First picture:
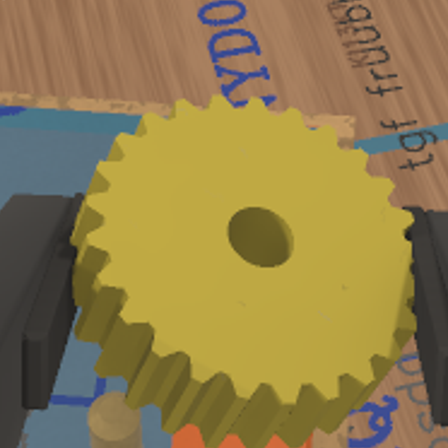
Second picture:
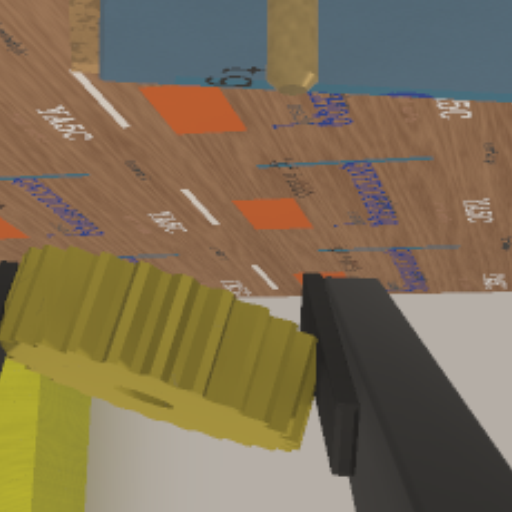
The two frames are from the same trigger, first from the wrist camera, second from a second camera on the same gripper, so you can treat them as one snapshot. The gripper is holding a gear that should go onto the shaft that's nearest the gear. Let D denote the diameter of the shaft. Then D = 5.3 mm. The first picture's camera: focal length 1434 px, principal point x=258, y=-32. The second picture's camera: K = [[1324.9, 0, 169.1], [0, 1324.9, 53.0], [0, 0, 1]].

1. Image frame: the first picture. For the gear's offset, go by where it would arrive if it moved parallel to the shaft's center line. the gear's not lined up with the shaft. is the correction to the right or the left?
to the left

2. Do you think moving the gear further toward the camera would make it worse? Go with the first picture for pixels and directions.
Yes

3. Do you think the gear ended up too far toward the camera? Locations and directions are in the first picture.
Yes

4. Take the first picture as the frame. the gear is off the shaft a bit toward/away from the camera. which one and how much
toward, 1.0 mm

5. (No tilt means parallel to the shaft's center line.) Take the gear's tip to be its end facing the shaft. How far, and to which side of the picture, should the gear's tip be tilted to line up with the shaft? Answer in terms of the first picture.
16° to the right

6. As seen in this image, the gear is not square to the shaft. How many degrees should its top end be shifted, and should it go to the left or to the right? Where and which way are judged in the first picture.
16 degrees, to the left
